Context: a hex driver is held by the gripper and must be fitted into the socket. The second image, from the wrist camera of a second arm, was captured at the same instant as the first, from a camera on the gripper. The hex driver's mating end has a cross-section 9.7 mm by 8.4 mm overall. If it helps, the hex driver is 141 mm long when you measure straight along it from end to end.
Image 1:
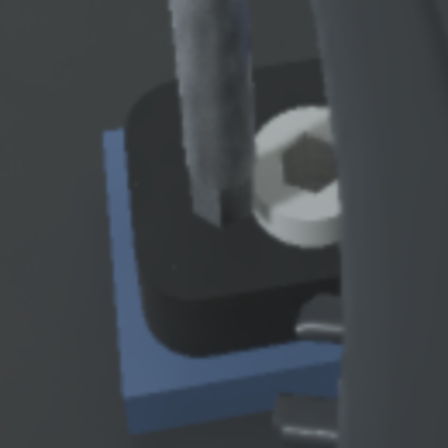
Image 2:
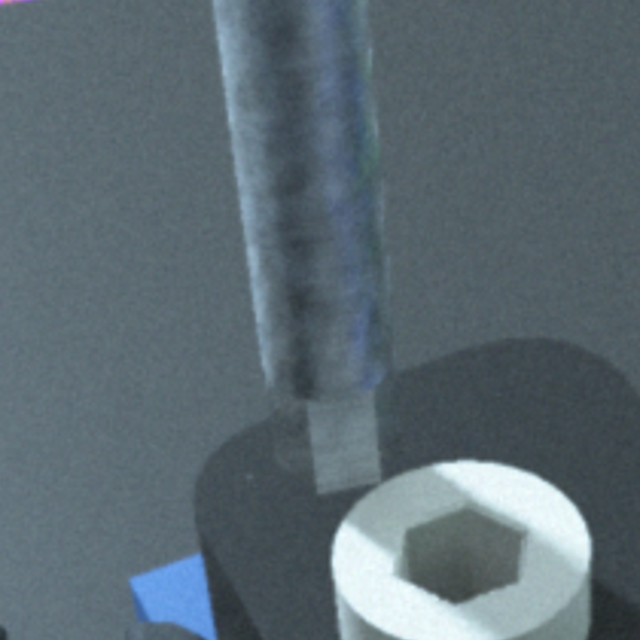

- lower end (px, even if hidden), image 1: [225, 200]
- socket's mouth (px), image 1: [311, 162]
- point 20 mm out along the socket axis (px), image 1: [309, 78]
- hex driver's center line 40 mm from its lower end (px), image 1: [211, 23]
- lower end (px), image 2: [339, 456]
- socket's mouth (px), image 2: [460, 551]
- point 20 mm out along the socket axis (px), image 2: [448, 341]
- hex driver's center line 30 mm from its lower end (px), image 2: [304, 128]
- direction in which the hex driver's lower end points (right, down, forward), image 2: [0.09, 0.66, 0.75]
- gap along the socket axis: 0 mm
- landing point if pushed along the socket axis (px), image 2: [339, 457]
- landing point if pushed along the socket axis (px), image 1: [225, 200]
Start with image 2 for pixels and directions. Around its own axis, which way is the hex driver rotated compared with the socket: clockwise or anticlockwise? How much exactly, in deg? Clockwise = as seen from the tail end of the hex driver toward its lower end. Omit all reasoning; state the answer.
clockwise, 12°
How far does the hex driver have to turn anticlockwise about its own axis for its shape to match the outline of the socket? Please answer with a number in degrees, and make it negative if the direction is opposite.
+12
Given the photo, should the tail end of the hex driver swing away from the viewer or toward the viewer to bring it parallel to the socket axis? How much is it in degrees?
0°
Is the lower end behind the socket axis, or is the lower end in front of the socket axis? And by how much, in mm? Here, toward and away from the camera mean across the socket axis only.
behind, 11 mm
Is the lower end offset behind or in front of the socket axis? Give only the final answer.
behind
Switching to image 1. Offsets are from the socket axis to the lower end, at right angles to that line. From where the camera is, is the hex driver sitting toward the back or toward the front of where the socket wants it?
front
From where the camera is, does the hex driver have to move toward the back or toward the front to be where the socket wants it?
back
